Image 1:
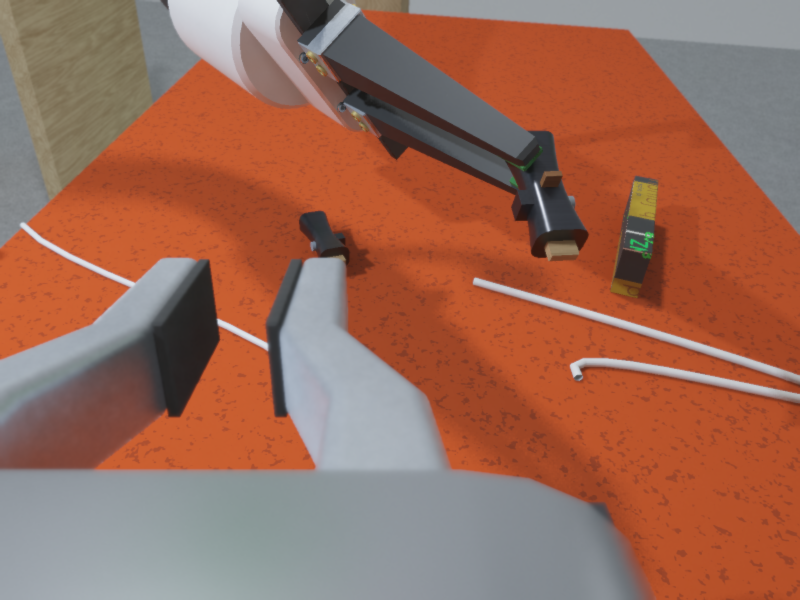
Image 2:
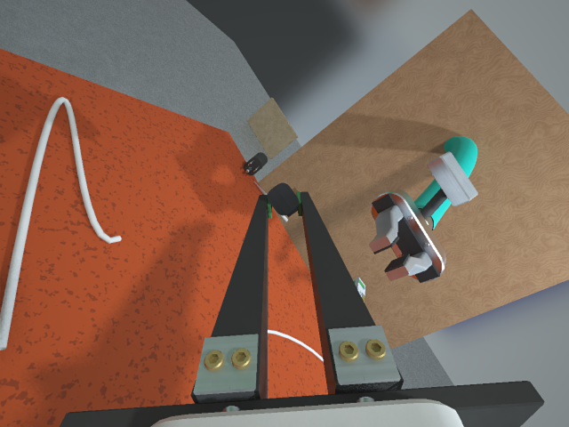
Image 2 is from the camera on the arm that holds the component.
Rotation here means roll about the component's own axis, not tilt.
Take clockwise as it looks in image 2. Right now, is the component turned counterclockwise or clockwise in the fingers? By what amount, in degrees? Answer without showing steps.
32° counterclockwise
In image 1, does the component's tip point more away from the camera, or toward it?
Toward
